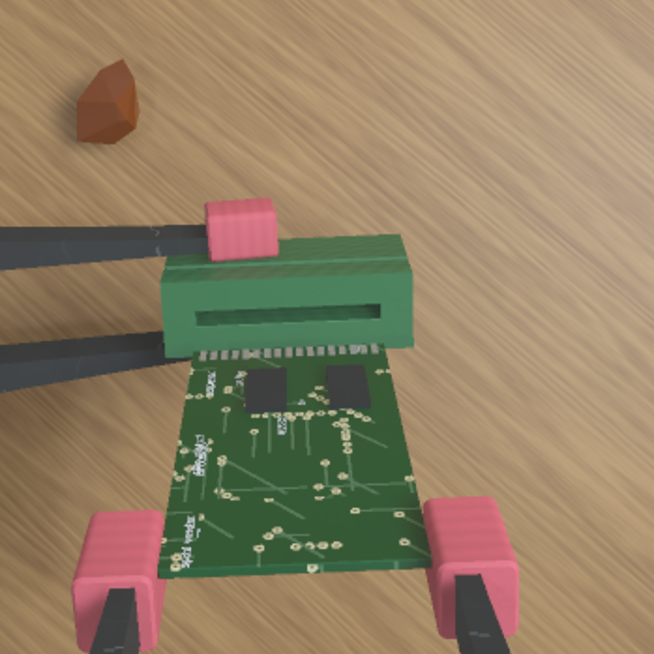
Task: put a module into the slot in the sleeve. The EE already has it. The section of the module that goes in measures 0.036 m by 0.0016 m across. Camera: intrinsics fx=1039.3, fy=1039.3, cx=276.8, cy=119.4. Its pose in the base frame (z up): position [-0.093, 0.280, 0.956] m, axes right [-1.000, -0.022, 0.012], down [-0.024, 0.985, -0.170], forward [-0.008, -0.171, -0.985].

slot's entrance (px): (287, 315)
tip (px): (288, 350)
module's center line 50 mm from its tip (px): (293, 512)
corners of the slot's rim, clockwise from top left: (194, 312), (380, 304), (380, 319), (195, 326)
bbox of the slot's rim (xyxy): [194, 304, 380, 326]
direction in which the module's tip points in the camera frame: [0.00, -0.25, 0.97]
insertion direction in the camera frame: [0.00, -0.25, 0.97]
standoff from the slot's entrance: 15.5 mm
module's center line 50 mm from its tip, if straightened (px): (293, 512)
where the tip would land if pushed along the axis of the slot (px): (287, 315)
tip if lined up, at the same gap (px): (288, 350)
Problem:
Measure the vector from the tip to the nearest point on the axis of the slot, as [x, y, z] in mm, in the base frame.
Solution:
[0.0, 0.0, 0.0]
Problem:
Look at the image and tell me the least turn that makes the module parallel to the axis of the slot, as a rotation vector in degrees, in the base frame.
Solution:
[0, 0, 0]
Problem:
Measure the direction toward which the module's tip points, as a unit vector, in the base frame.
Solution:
[0.00, -0.41, -0.91]
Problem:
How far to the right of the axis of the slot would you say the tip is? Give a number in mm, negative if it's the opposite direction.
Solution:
0.0
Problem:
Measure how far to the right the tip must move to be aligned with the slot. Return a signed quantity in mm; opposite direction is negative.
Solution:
0.0
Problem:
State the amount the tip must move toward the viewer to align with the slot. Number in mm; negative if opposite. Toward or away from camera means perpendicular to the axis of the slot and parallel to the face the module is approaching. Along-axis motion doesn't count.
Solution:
0.0
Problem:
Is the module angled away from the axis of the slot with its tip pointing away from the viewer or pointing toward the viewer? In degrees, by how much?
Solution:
0.0°
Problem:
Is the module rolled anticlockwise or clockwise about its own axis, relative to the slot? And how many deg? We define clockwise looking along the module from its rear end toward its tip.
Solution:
0.0°
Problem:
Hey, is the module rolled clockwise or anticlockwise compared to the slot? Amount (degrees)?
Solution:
0.0°
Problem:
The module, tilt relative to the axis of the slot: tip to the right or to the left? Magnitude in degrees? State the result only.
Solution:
0.0°
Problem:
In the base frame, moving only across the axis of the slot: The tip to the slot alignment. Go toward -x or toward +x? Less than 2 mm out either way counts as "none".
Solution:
none
